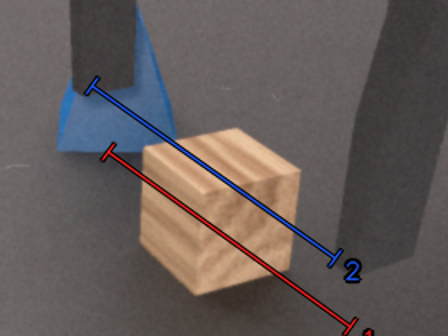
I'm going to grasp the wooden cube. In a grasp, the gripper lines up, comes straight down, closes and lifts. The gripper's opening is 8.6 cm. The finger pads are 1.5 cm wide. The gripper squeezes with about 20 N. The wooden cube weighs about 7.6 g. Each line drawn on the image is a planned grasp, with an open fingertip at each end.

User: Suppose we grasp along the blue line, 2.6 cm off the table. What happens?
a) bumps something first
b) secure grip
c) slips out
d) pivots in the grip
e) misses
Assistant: e
